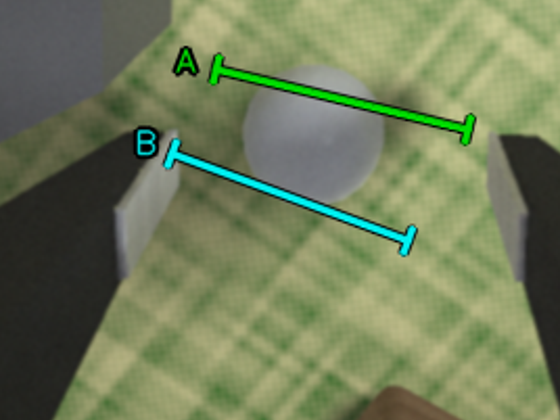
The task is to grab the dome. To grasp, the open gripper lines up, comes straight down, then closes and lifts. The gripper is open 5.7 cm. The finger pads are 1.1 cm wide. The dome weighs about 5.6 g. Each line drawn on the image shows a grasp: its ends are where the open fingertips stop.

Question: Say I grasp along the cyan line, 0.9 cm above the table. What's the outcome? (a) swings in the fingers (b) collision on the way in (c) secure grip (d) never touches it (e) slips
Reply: e
